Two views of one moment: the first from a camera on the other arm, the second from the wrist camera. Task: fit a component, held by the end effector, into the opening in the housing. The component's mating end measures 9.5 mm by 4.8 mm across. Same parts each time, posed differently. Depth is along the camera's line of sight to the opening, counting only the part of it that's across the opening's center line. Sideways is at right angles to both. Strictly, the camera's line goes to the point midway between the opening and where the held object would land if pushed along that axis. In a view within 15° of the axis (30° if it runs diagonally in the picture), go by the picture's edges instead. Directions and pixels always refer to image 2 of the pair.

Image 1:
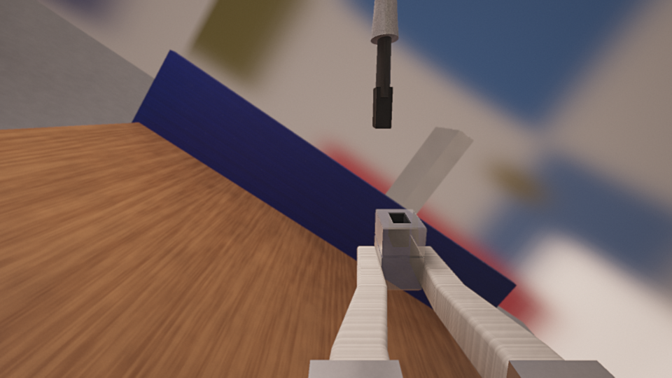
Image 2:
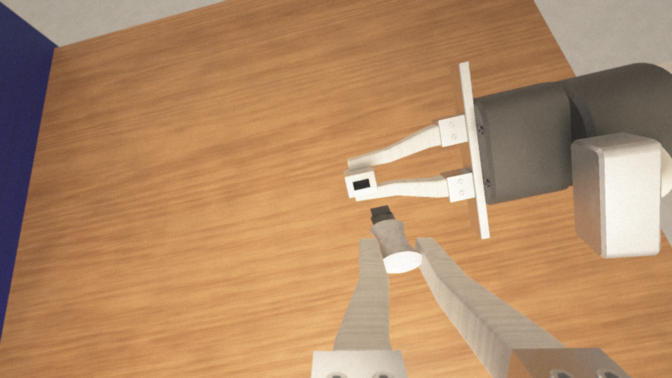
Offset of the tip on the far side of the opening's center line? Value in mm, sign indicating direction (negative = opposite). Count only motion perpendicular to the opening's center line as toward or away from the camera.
9.2

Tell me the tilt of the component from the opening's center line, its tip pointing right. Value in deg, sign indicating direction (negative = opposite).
0.4

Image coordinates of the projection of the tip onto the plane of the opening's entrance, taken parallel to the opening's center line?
(372, 195)

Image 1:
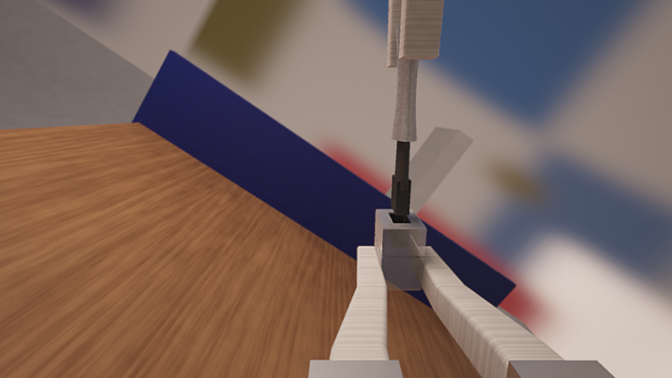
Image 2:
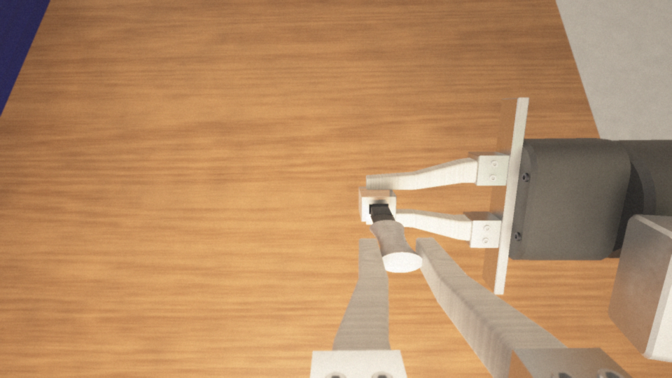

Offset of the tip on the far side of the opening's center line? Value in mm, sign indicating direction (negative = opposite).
0.0

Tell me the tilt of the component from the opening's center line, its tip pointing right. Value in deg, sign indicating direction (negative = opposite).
0.0

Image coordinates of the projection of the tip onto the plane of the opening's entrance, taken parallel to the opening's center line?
(378, 209)

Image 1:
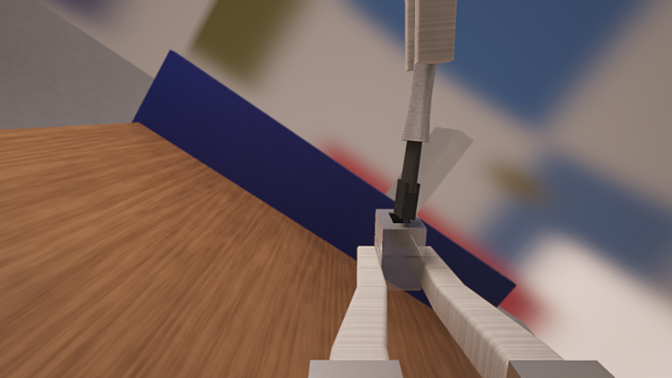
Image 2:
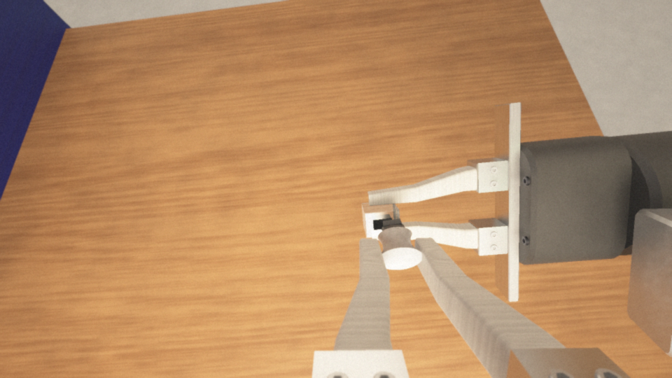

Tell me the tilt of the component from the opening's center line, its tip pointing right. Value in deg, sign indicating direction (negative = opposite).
3.7

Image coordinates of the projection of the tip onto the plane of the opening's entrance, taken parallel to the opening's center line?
(391, 222)

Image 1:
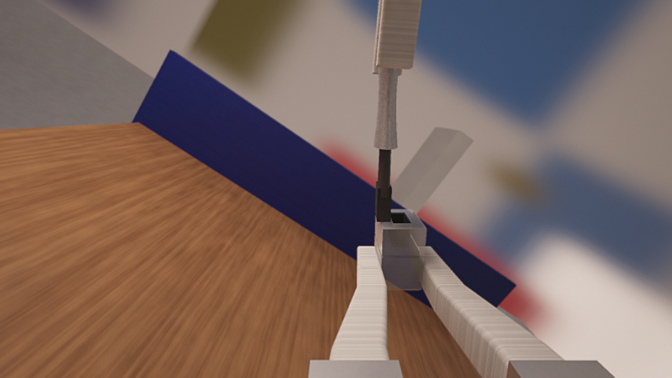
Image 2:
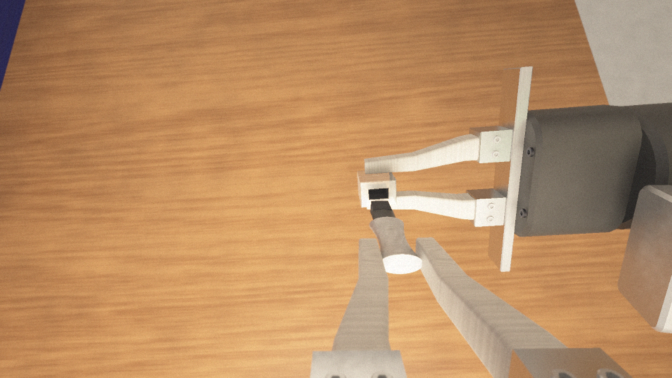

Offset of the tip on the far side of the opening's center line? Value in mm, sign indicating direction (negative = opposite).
5.8

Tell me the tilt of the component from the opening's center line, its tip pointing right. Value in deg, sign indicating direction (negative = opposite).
0.0

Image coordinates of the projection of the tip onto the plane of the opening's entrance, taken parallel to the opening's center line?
(379, 204)

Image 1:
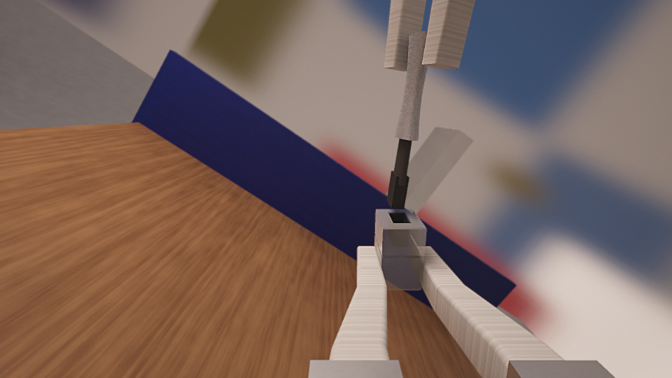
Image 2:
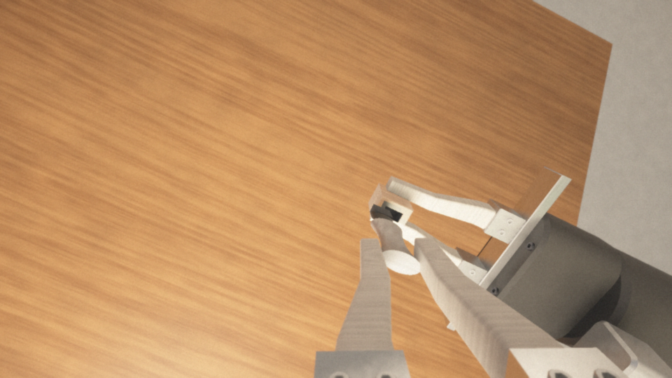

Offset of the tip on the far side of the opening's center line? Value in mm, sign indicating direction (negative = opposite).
-5.1

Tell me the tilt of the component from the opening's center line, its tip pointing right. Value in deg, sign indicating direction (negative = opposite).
-3.8

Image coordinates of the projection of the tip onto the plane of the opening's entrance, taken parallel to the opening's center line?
(379, 209)

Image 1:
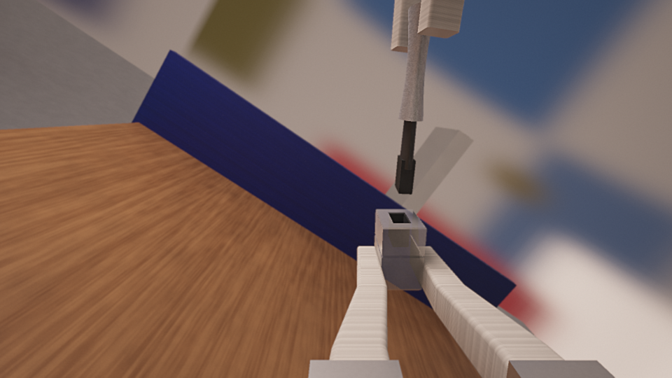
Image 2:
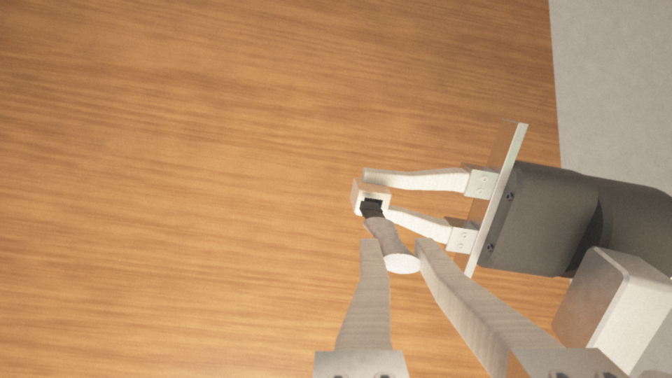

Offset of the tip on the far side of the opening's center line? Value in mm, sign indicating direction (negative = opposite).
-4.1

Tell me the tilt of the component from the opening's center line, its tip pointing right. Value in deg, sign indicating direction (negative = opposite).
-2.9

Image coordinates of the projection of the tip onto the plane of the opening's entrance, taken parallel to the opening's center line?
(365, 199)
